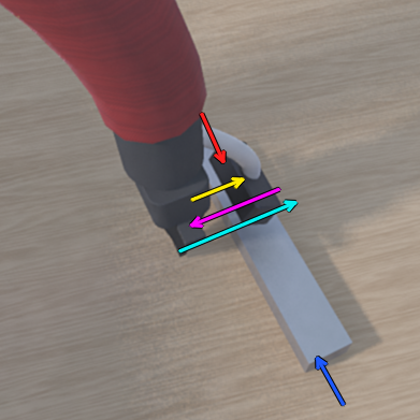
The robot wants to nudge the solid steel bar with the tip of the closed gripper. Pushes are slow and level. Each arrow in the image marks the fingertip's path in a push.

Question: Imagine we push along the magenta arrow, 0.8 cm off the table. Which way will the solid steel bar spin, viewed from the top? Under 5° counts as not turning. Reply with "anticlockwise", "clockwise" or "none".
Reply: anticlockwise
